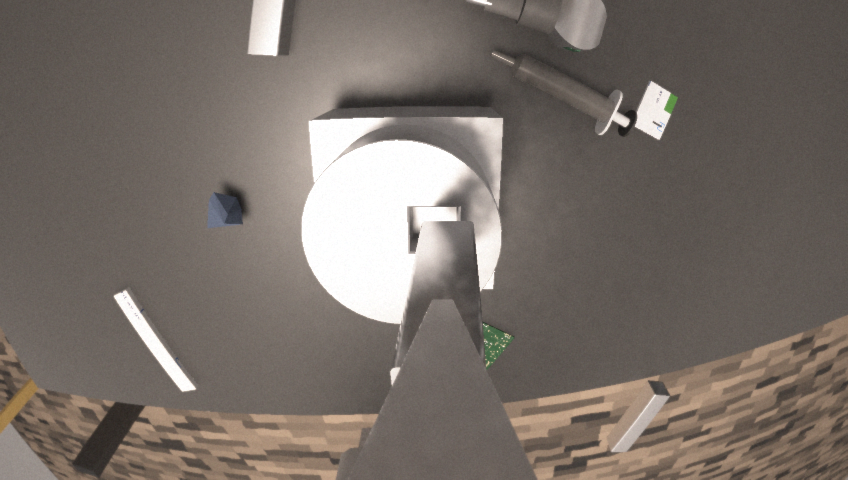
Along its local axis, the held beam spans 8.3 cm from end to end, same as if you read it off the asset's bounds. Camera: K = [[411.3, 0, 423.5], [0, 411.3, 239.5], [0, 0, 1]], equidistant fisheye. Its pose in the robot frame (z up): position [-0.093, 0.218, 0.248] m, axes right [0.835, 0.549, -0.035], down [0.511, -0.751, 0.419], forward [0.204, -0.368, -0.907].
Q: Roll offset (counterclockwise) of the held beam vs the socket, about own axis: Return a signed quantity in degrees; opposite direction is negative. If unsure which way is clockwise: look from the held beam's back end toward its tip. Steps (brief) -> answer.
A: Across its tip, its midline runs from (422, 244) to (473, 244)
Matched to the socket, that would run from (422, 244) to (473, 245)
So it's rolled about 1° counterclockwise
=> 1
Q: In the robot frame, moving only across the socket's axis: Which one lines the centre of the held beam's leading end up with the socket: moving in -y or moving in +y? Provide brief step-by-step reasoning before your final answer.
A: Move right ≈ -5.7 mm, along [0.82, 0.57, 0.00]
Move away from the camera ≈ 0.1 mm, along [0.57, -0.82, 0.00]
y: -5.7 × 0.57 + 0.1 × -0.82 = -3.3 mm
=> -y
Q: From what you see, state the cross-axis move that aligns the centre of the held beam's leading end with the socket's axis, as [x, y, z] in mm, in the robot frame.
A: [-4.6, -3.3, 0.0]
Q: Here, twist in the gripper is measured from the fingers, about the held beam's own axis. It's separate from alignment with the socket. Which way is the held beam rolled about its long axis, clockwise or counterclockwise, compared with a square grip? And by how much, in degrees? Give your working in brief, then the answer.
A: Across its tip, its midline runs from (422, 244) to (473, 244)
Square in the fingers, that would run from (422, 244) to (473, 244)
So it's rolled about 0°
=> 0°
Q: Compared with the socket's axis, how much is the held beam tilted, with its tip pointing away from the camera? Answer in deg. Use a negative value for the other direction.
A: 1
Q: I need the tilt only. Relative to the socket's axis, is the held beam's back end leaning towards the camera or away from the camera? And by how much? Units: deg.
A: towards, 1°
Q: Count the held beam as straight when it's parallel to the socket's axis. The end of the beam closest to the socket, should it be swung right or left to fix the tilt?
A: It should be swung left.
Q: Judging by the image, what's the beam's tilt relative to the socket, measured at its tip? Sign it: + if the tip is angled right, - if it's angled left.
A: 2°
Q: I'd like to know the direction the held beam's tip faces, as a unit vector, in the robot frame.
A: [0.04, 0.01, -1.00]
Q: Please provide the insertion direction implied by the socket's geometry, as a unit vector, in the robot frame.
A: [0.00, 0.00, -1.00]
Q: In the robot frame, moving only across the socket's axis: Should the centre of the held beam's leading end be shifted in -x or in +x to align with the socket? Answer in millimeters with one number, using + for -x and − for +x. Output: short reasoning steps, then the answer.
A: Move right ≈ -5.7 mm, along [0.82, 0.57, 0.00]
Move away from the camera ≈ 0.1 mm, along [0.57, -0.82, 0.00]
x: -5.7 × 0.82 + 0.1 × 0.57 = -4.6 mm
=> 4.6
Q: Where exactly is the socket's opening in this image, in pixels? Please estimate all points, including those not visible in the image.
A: (433, 230)
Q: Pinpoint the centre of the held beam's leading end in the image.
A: (447, 244)
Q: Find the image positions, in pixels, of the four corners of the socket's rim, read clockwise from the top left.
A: (408, 207), (458, 207), (457, 252), (410, 252)
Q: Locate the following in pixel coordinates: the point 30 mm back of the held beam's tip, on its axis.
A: (445, 283)
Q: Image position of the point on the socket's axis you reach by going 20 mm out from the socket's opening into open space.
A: (433, 251)
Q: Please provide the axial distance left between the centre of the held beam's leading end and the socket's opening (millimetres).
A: 14.2 mm
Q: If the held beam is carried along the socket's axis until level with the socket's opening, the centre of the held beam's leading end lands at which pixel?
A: (447, 230)
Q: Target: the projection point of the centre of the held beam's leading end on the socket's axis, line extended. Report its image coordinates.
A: (433, 245)
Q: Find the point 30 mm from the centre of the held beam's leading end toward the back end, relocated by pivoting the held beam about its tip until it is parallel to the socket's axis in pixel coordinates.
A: (449, 284)
